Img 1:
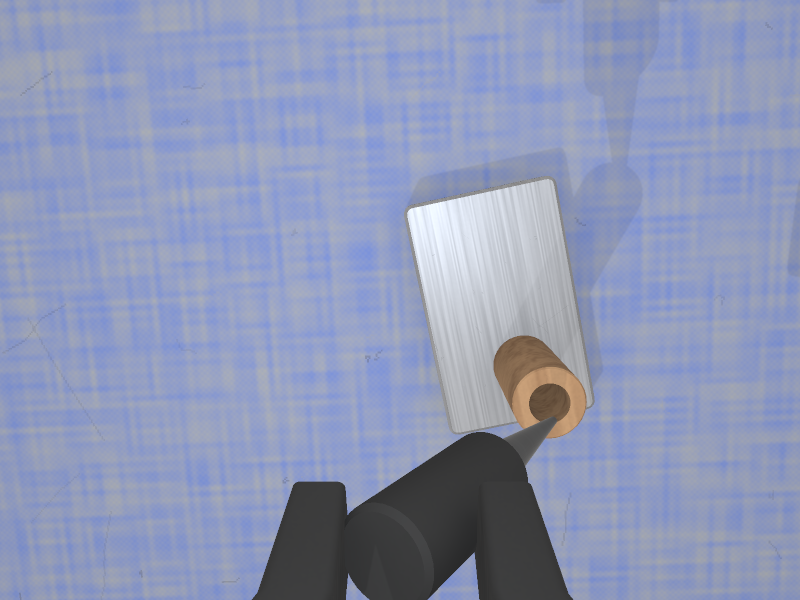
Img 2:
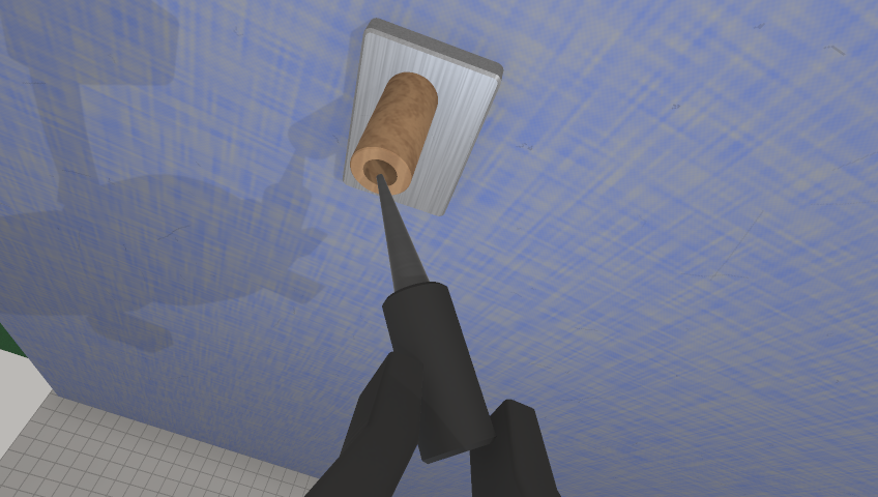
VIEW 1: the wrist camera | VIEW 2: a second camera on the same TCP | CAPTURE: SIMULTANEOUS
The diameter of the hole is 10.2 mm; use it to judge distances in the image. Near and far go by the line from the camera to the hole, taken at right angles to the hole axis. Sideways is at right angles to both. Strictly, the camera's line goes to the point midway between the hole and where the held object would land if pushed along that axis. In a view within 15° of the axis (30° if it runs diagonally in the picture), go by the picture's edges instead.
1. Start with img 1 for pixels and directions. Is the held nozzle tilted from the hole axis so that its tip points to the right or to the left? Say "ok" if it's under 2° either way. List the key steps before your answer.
Tip at (553, 420)
50 mm back along its center line: (456, 498)
If it were straight, that would be at (616, 518)
The difference has a component of 151.3 px to the left
At about 5.77 px/mm, that's 151.3 / 5.77 = 26.2 mm
Its back end leans asin(26.2 / 50) = 32° that way, so its tip points to the right
Answer: Right

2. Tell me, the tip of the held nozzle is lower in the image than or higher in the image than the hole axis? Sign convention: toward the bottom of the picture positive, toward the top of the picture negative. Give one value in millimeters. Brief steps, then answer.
Tip at (553, 420), hole at (549, 403)
Gap along the axis ≈ 4.0 mm
Pushed straight in, it lands at (549, 415)
Its miss has a component of 11.6 px toward the bottom of the picture
Scale that way ≈ 3.89 px/mm
Offset = 11.6 / 3.89 = 3.0 mm
Answer: 3.0

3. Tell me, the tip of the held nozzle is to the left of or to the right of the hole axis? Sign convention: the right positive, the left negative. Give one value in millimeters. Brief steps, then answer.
Tip at (553, 420), hole at (549, 403)
Gap along the axis ≈ 4.0 mm
Pushed straight in, it lands at (549, 415)
Its miss has a component of 0.4 px to the right
Scale that way ≈ 4.05 px/mm
Offset = 0.4 / 4.05 = 0.1 mm
Answer: 0.1

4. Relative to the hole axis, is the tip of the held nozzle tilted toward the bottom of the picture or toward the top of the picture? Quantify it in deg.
0°
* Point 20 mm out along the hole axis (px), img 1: (568, 431)
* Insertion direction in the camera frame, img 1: [0.02, -0.15, 0.99]
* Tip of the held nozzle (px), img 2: (379, 176)
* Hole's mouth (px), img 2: (380, 173)
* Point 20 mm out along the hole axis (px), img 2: (359, 223)
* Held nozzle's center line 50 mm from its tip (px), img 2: (429, 347)
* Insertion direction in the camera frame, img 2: [0.20, -0.77, 0.61]
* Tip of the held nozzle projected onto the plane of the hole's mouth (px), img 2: (383, 166)

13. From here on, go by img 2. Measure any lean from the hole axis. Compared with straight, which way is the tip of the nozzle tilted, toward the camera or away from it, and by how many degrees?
Toward the camera, 3°

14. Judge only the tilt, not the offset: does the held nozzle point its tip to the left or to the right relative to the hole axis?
Left

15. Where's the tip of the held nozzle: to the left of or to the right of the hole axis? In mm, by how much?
Right, 0.2 mm
